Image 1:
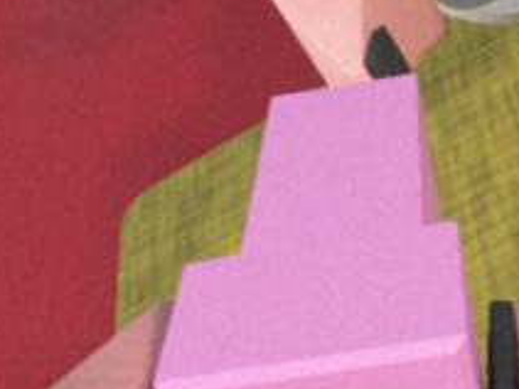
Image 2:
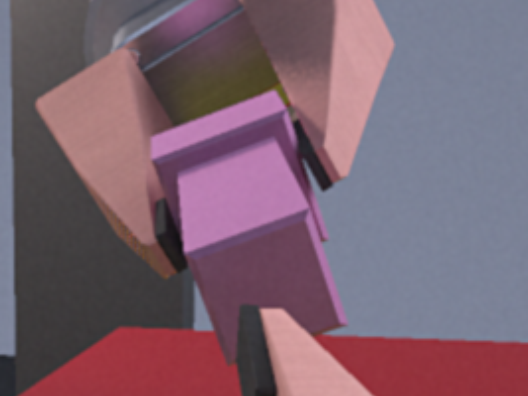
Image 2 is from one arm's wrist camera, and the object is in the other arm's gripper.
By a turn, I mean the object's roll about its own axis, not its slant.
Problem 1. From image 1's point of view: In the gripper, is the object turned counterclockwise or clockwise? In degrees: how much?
10 degrees counterclockwise
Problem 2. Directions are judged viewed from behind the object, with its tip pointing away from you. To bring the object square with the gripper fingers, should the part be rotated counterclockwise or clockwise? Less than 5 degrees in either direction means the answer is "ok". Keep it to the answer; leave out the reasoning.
clockwise
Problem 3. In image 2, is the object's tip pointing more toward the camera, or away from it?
toward
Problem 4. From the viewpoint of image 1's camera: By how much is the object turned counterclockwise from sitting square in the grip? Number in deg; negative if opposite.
10
